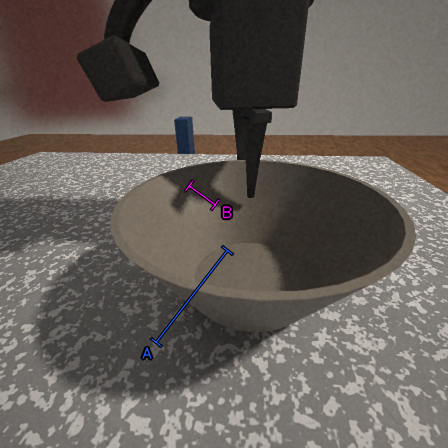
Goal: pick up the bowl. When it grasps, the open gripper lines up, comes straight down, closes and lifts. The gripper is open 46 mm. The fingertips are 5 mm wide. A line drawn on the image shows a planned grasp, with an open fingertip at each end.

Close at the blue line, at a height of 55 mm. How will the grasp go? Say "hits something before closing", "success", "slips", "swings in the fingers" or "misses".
swings in the fingers
